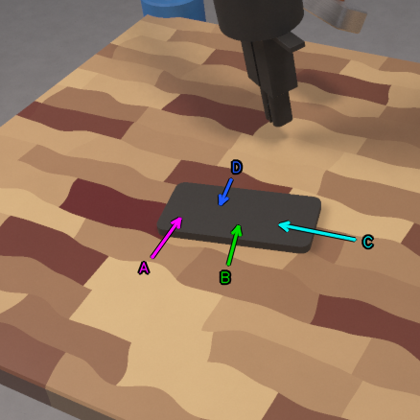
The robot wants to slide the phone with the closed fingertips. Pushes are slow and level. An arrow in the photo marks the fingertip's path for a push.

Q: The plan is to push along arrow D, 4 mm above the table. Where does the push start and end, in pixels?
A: From (231, 179) to (220, 203)

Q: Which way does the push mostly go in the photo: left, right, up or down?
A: down

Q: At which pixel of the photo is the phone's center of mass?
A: (240, 216)

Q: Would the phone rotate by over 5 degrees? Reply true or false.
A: true
